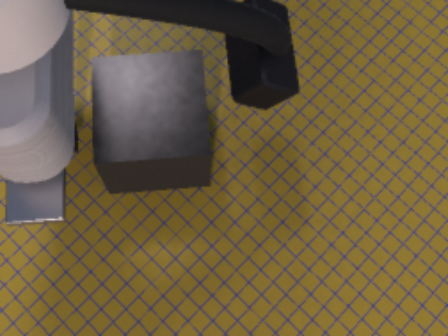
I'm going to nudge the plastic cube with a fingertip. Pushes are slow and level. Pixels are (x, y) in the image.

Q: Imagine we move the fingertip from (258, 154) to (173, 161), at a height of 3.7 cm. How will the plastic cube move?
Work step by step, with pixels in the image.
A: In the image, it goes mostly left.
The center of mass is at (153, 124). Projected to the push's height, it's at (152, 118).
The push's line passes below the center of mass.
Pushing left, below the center of mass, turns it clockwise.
Answer: It slides, and turns clockwise by about 15° (seen from above).
